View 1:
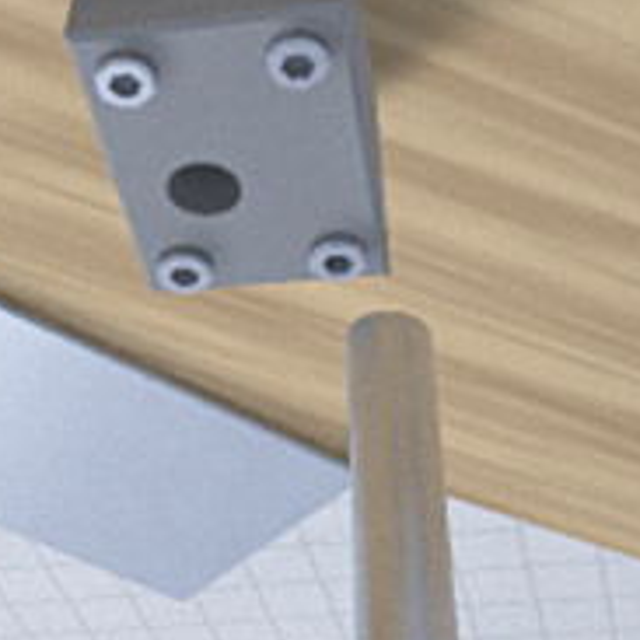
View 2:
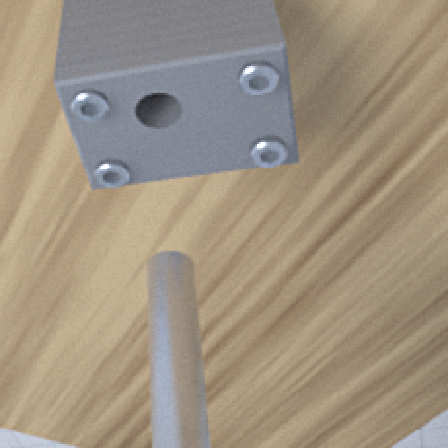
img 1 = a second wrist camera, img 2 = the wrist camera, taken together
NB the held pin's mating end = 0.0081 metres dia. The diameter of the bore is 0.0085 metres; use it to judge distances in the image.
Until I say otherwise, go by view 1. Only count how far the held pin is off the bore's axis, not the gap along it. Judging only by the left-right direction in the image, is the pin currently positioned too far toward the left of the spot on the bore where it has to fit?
No
